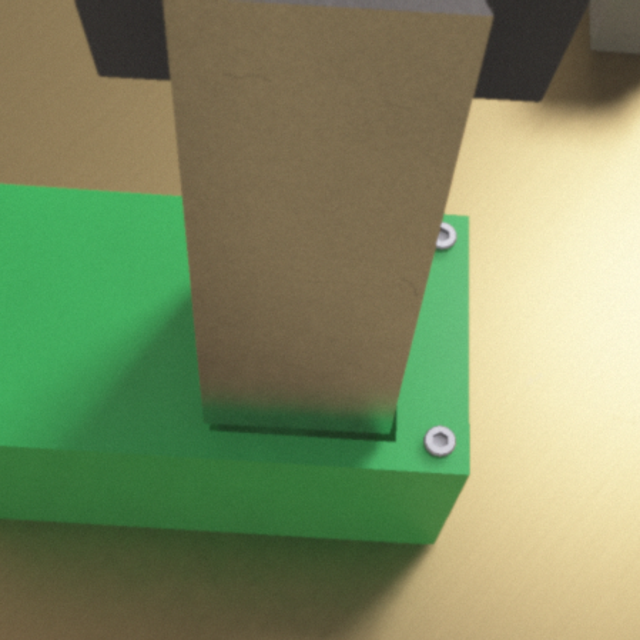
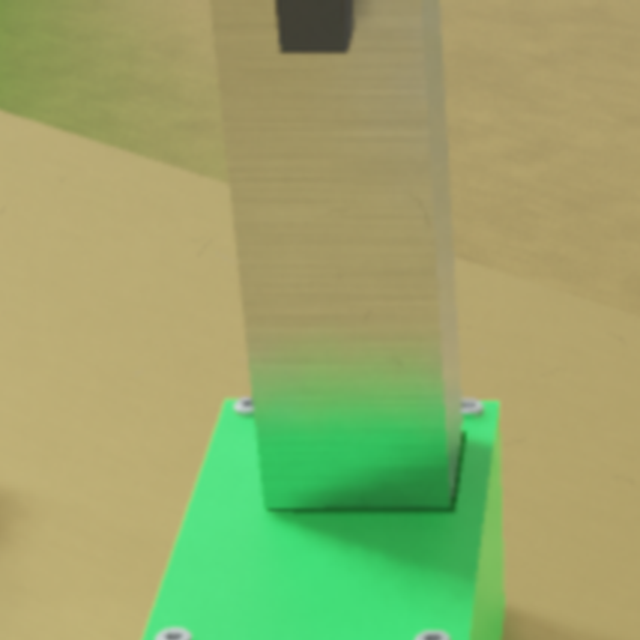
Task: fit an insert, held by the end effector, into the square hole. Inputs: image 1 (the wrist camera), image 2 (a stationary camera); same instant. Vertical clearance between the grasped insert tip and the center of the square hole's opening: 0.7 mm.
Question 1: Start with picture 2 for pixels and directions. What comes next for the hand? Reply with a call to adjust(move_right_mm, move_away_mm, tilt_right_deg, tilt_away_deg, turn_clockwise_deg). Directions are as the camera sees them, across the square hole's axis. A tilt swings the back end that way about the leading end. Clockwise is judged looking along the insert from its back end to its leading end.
adjust(0.5, 1.2, 1, 1, 0)
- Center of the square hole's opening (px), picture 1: [307, 351]
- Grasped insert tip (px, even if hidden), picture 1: [300, 347]
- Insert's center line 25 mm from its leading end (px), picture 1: [305, 281]
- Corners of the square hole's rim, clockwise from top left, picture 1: [222, 264], [399, 275], [396, 442], [209, 430]
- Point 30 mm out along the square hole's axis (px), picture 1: [317, 274]
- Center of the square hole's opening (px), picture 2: [369, 470]
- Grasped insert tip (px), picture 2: [366, 469]
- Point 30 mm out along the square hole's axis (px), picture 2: [360, 314]
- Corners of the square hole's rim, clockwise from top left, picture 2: [289, 429], [467, 430], [455, 513], [265, 511]
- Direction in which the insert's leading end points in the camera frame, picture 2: [0.00, 0.83, 0.55]
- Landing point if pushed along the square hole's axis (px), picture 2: [367, 473]
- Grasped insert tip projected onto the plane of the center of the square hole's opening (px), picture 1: [300, 348]
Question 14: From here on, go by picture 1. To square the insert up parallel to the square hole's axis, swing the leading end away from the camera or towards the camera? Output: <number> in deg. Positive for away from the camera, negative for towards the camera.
+1
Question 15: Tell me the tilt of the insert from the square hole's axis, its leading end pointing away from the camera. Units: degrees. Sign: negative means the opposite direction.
-1
